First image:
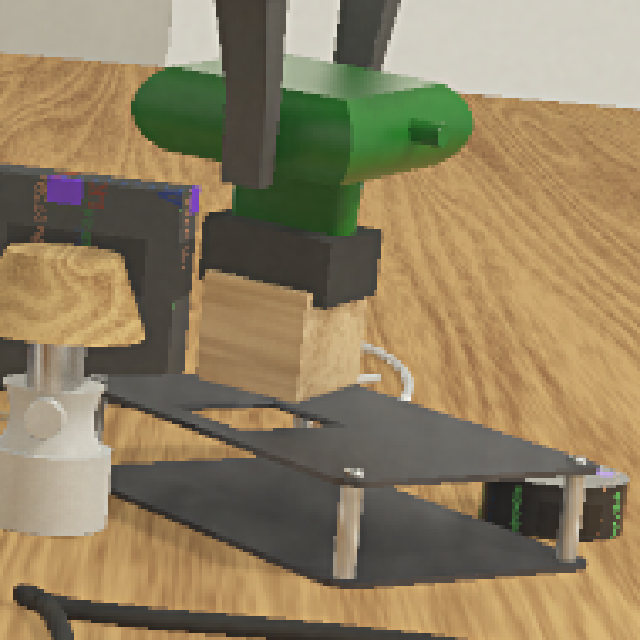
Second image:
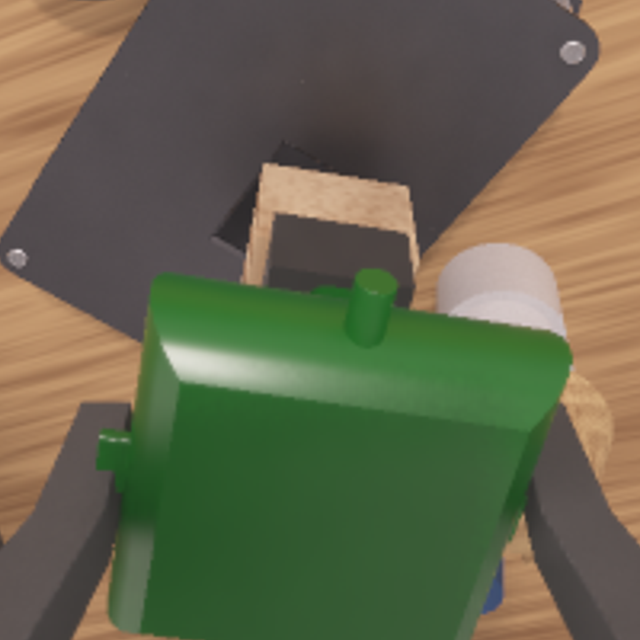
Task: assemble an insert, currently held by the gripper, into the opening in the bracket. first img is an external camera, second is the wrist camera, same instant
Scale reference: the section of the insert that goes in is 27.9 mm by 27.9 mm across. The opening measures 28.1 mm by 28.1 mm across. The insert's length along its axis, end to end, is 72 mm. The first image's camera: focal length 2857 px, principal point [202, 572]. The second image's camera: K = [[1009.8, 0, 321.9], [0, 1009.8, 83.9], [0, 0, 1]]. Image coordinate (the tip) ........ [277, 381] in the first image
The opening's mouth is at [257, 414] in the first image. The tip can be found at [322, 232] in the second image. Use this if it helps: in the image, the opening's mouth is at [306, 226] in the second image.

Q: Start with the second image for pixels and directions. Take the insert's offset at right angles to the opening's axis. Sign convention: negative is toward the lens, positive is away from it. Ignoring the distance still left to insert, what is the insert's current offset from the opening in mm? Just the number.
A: -6.1

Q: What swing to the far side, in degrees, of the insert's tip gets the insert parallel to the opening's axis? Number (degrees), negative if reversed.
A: -2.7

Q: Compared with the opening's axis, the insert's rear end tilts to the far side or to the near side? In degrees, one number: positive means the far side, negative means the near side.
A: -2.7

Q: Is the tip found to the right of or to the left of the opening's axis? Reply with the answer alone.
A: Right

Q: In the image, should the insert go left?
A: Yes

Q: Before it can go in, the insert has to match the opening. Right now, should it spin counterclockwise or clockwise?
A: clockwise

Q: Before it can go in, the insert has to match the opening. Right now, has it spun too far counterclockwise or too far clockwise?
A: counterclockwise

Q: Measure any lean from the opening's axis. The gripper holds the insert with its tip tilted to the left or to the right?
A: The tip is tilted to the left.

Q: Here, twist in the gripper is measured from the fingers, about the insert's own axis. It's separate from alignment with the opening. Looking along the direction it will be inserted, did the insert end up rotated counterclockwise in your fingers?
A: No

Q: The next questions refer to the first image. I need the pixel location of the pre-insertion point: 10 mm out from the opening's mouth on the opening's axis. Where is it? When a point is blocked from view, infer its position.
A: [261, 373]

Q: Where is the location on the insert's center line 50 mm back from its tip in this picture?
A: [298, 170]

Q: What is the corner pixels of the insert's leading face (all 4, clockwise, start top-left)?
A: [199, 378], [260, 360], [354, 383], [295, 403]

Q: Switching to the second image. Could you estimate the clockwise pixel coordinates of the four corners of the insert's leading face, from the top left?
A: [266, 163], [403, 185], [375, 296], [245, 276]

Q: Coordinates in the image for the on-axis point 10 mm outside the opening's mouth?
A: [301, 256]

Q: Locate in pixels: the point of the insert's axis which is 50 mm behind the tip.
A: [322, 417]

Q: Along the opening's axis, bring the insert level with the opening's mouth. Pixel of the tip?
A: [326, 204]

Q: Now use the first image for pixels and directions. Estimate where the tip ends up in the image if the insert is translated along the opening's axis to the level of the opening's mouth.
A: [273, 420]
